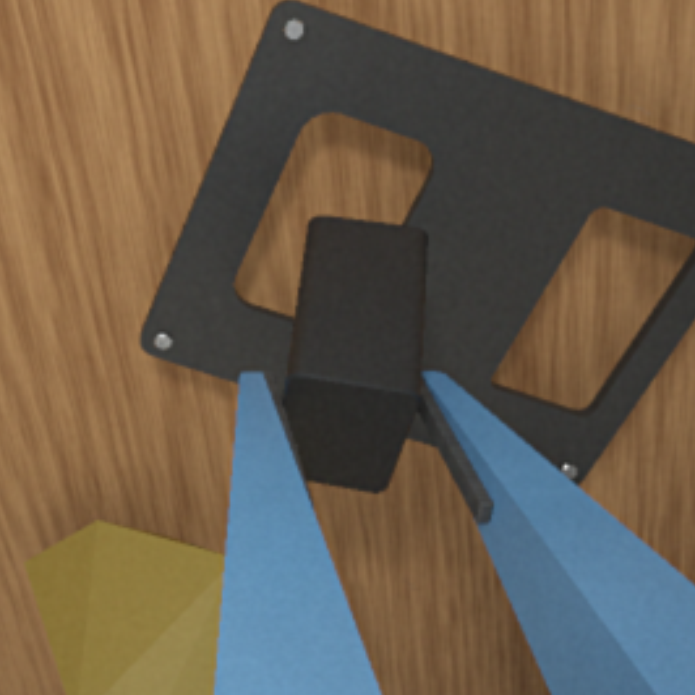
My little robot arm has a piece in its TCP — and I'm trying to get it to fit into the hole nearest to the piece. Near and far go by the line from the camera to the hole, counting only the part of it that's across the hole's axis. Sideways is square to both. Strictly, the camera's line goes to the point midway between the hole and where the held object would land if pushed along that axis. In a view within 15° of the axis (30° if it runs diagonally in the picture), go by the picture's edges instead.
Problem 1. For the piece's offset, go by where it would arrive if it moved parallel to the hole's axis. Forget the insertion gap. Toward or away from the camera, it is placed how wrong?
Too far away from the camera
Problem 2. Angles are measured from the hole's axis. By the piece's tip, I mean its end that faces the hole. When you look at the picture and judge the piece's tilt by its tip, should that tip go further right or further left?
The tip should go further left.
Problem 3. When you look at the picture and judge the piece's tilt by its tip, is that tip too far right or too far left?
The tip is too far right.
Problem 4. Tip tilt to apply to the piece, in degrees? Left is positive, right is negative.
+21°
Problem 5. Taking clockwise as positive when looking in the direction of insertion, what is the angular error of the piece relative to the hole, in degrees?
-19°
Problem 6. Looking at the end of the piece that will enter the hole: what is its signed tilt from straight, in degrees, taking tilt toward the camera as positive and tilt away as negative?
22°
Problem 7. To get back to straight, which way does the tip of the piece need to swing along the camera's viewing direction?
Away from the camera
